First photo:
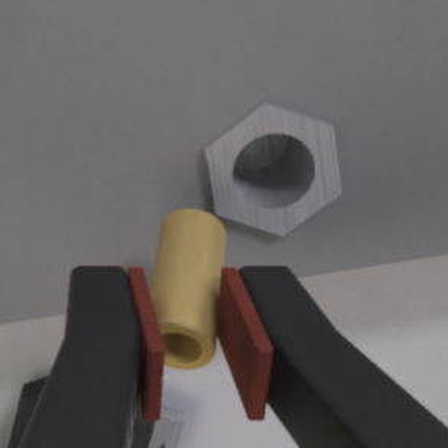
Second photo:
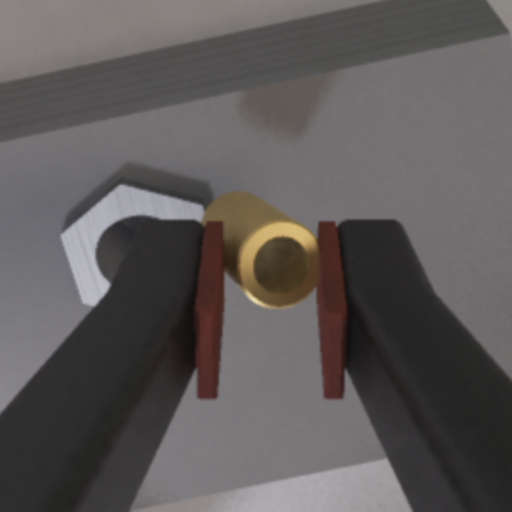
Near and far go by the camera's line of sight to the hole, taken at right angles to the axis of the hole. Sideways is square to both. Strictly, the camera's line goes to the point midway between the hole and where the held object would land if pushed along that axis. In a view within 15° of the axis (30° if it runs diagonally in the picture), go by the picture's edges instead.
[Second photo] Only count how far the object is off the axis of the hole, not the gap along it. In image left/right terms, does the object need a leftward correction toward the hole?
Yes
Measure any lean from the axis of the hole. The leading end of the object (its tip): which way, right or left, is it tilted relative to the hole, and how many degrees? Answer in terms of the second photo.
Left, 10.6°
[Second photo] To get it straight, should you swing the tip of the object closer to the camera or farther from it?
closer
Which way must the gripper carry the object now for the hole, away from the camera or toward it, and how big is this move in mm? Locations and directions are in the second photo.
Away from the camera, 9 mm.
